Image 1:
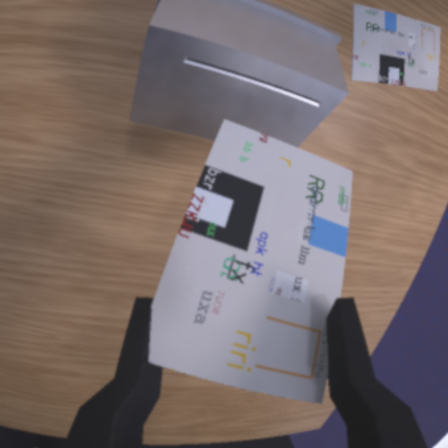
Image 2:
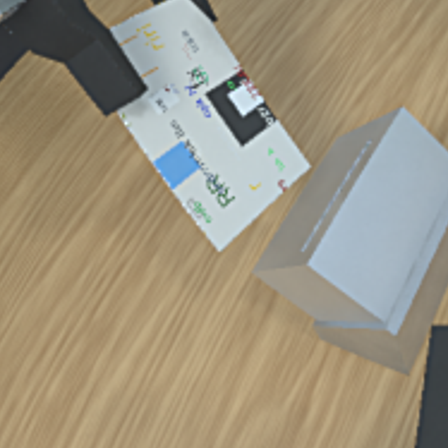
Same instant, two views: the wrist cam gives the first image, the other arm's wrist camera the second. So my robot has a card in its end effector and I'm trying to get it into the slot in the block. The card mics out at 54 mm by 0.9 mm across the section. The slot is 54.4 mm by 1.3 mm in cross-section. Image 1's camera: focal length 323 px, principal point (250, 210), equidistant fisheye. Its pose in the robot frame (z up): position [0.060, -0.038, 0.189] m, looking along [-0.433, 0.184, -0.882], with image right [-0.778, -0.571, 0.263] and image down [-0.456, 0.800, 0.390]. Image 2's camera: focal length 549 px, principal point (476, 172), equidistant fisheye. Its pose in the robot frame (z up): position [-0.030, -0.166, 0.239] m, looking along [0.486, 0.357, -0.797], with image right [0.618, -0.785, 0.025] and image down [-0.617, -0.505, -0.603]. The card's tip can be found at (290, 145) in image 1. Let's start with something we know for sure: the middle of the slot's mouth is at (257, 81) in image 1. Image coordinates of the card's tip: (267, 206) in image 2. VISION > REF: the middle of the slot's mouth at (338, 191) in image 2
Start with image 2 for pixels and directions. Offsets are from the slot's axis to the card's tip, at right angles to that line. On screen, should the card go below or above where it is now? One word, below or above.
above

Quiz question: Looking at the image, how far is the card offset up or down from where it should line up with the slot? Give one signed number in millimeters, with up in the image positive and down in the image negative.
-21.3 mm

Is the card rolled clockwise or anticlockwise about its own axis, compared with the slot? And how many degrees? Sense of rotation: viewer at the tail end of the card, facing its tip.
8° anticlockwise

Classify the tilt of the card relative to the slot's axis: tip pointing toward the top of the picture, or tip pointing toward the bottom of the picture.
down

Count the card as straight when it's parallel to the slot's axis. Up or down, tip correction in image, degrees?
Up 12°

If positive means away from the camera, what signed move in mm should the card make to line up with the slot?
-1.5 mm

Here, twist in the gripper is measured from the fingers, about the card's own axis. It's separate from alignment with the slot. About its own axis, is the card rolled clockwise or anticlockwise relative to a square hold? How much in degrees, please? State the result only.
16° clockwise

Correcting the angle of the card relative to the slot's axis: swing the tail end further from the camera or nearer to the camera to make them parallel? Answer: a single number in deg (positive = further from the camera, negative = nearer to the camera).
-6

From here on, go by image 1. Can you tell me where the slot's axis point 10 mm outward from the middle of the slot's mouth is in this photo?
(257, 100)

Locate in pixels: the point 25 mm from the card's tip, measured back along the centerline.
(279, 198)

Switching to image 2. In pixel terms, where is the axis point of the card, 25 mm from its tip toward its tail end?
(227, 151)

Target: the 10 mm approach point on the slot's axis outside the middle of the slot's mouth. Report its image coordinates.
(319, 174)

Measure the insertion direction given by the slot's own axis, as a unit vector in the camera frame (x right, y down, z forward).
[0.62, 0.64, 0.45]

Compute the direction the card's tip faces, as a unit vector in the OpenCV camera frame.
[0.52, 0.80, 0.30]

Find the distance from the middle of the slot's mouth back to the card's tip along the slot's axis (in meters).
0.0171

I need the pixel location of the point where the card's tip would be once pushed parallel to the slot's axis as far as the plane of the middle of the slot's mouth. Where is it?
(301, 234)

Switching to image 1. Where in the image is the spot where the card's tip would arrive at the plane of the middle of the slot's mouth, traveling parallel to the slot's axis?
(288, 112)

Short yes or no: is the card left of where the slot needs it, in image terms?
No

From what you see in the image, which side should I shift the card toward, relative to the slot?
The left
